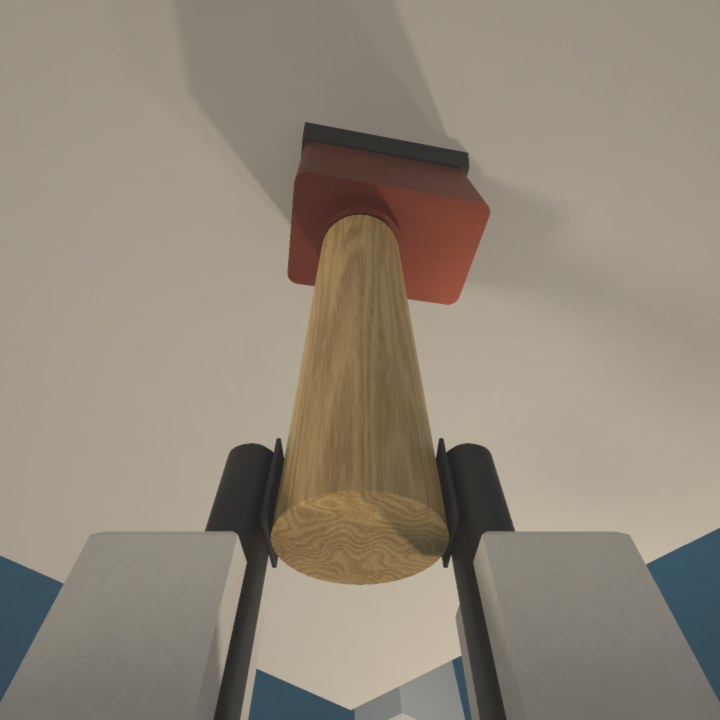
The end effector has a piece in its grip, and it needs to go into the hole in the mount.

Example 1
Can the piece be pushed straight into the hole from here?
Yes. It's lined up and straight, so slide it straight in.
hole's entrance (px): (359, 251)
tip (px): (360, 252)
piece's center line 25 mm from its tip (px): (360, 285)
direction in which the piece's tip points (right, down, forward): [0.00, -0.61, 0.79]
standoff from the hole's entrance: 1.6 mm
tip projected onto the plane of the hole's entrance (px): (359, 251)
